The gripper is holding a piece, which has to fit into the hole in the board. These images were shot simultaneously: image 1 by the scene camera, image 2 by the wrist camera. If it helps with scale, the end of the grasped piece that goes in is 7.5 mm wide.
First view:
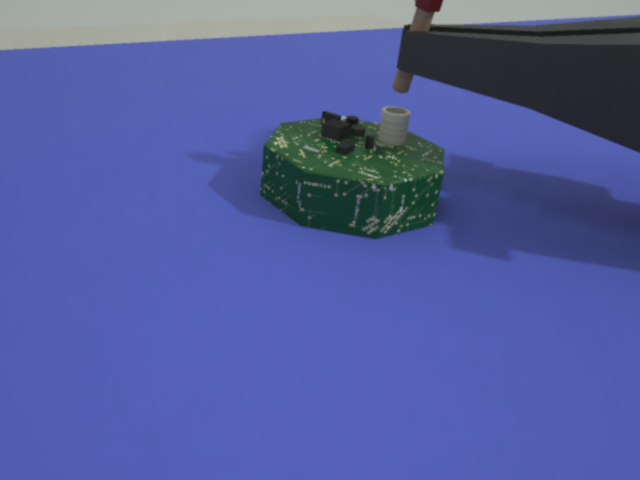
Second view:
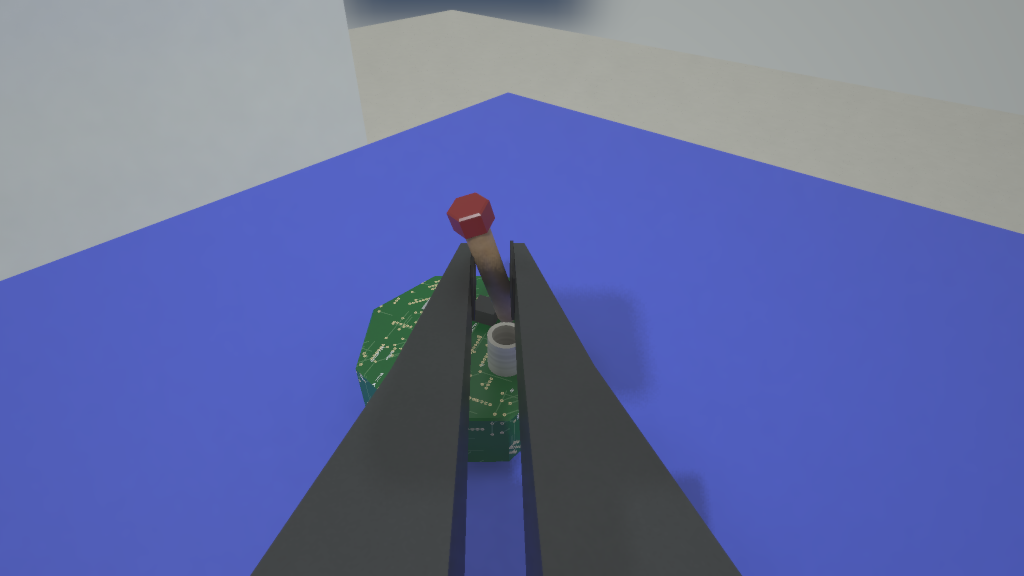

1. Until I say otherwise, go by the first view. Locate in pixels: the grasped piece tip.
[400, 89]

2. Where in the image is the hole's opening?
[396, 110]

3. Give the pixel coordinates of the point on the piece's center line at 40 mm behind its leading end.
[427, 3]

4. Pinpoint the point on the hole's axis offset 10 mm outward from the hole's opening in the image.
[400, 88]

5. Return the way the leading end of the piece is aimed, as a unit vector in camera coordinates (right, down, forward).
[-0.20, 0.71, 0.68]

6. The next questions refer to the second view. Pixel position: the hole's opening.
[506, 334]

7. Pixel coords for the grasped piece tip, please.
[508, 313]

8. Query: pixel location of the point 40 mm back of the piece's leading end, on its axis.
[473, 221]

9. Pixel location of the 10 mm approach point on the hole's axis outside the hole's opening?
[506, 312]

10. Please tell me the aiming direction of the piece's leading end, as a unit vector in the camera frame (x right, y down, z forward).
[0.23, 0.66, 0.72]

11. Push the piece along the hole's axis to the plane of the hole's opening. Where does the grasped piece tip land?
[508, 335]

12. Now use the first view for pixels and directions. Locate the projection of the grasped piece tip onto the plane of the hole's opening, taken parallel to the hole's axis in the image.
[396, 110]

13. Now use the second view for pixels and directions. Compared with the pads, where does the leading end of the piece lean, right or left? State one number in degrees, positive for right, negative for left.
15

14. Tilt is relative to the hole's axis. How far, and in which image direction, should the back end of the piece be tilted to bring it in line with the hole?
14° to the right

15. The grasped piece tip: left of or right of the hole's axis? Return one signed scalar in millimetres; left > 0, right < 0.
-1

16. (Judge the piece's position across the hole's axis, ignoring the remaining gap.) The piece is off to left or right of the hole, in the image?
Right

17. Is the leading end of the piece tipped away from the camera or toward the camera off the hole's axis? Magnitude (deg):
Away, 9°

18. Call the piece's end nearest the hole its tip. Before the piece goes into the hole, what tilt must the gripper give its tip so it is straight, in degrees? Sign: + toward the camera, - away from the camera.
+9°

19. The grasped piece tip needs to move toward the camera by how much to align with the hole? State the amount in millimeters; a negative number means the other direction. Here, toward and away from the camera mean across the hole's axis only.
0

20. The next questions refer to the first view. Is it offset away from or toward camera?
Away
